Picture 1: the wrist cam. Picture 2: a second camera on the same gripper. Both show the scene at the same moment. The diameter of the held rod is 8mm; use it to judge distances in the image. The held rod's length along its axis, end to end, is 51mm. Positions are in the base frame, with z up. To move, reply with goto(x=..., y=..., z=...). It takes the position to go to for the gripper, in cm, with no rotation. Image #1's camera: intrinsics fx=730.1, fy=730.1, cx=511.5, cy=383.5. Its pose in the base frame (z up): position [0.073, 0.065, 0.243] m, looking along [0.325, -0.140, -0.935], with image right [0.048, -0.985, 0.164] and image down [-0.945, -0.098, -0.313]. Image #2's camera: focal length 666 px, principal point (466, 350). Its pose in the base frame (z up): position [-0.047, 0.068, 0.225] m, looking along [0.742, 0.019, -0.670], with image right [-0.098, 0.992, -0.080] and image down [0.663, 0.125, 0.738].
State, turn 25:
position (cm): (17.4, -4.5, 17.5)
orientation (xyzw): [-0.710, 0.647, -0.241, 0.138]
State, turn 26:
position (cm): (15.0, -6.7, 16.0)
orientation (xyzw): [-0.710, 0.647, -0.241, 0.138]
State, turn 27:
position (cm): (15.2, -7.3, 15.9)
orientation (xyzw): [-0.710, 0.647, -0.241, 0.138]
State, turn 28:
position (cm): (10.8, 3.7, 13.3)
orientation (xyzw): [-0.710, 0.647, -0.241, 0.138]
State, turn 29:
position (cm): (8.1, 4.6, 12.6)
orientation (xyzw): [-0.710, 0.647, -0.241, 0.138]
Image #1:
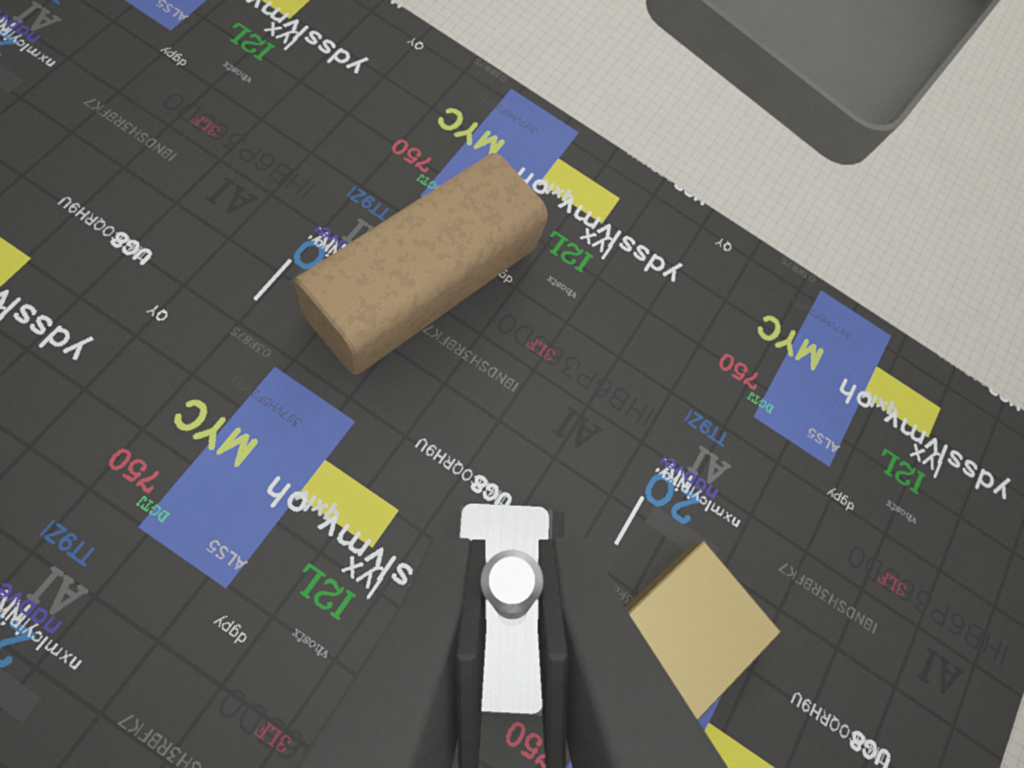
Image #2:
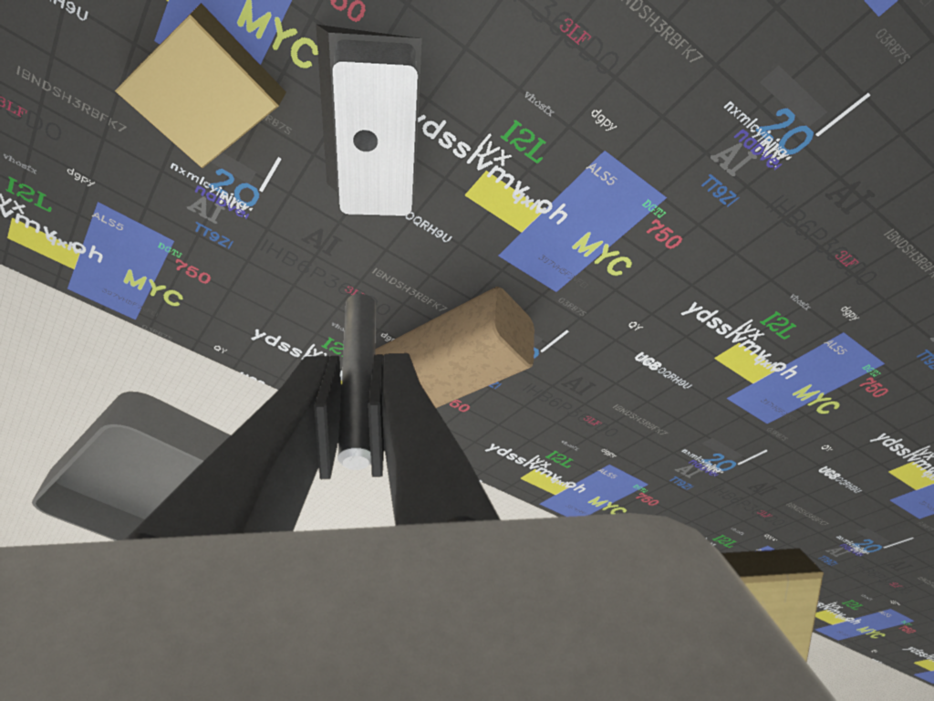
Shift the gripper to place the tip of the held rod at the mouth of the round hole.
goto(x=8.1, y=3.3, z=4.8)
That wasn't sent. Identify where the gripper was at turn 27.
(15.2, -7.3, 15.9)
